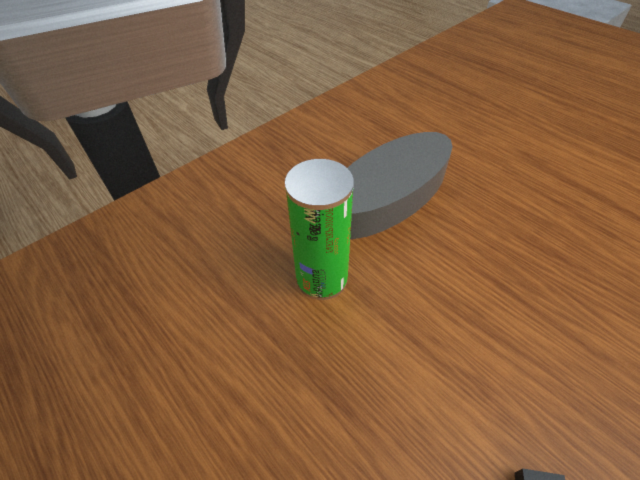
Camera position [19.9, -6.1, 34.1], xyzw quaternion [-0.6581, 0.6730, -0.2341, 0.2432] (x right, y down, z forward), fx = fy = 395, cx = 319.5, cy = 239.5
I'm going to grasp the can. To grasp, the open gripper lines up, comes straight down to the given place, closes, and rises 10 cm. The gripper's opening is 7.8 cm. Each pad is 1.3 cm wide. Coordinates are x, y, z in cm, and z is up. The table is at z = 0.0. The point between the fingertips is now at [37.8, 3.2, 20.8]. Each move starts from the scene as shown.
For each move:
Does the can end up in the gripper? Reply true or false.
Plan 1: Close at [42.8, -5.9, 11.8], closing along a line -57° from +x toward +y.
true
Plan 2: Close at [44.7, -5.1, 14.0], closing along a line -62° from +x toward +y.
false
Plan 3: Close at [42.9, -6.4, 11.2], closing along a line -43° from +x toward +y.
true
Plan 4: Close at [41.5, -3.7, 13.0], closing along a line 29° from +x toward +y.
false
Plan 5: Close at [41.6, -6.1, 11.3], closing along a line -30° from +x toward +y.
true
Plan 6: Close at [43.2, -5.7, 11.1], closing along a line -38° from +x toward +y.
true
